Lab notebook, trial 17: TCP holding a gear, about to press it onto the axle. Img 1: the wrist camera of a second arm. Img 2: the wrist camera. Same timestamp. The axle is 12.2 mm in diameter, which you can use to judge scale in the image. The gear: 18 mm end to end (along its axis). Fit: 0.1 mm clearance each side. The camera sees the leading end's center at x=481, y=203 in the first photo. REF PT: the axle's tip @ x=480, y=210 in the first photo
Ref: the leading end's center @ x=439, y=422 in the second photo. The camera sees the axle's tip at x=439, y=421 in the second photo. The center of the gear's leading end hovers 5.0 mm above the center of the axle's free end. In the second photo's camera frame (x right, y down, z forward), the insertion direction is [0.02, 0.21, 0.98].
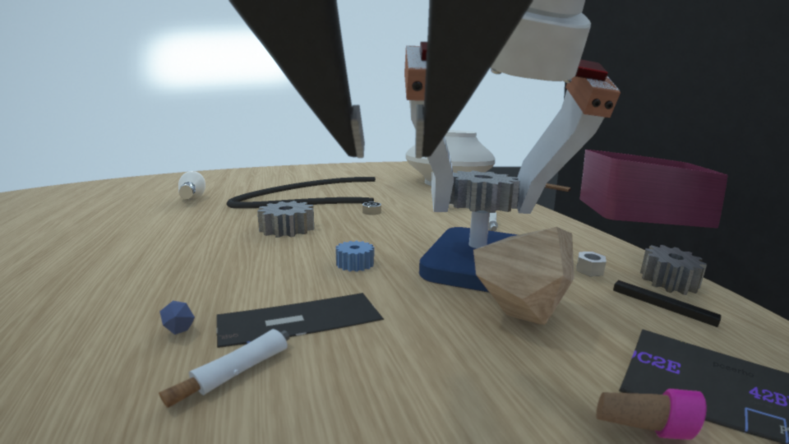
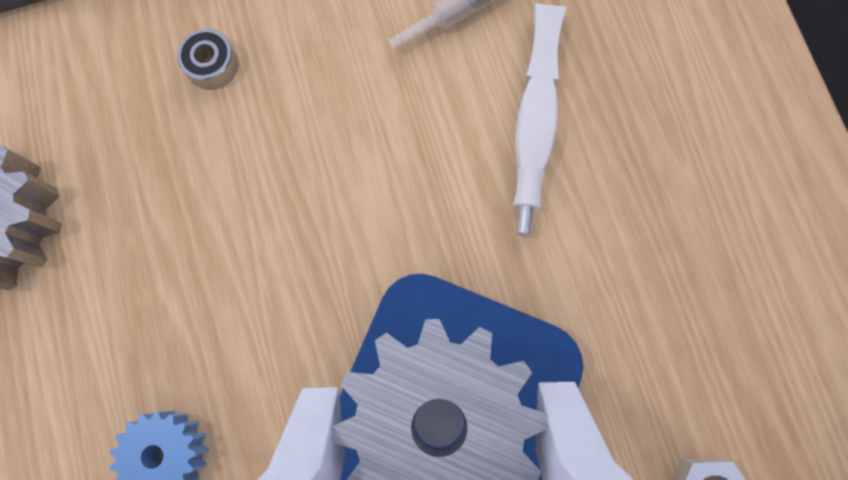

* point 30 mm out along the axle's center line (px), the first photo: x=484, y=165
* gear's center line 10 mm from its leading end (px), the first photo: x=482, y=188
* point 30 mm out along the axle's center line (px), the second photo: x=439, y=430
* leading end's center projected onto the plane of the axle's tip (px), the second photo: x=439, y=421
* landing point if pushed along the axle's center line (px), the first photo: x=480, y=210
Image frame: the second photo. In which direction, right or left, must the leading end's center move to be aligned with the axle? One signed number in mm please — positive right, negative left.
0.0
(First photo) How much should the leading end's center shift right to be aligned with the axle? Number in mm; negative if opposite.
0.0
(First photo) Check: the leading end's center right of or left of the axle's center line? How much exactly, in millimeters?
0.0 mm
